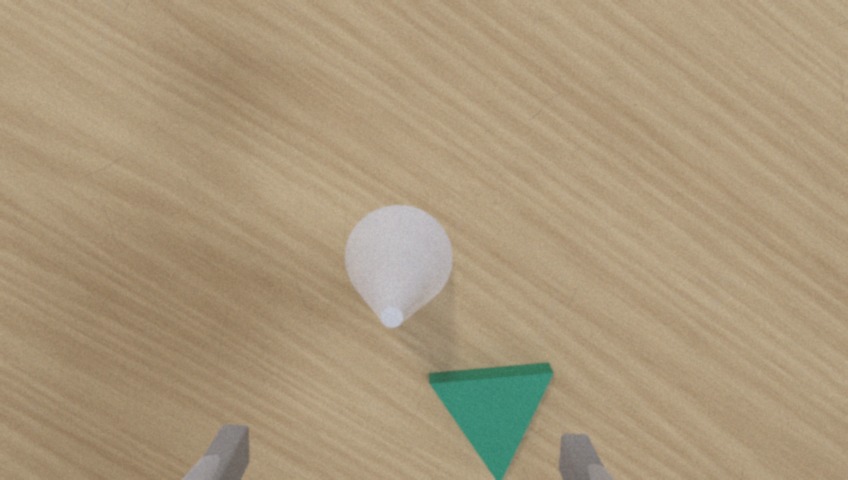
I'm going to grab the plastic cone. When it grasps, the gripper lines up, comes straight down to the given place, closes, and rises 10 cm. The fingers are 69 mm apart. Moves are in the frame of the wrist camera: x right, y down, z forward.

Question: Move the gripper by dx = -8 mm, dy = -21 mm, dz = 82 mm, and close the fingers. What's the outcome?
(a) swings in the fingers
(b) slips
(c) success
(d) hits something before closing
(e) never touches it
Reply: e

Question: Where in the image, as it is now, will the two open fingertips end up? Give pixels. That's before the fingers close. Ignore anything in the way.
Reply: (291, 309) and (487, 315)
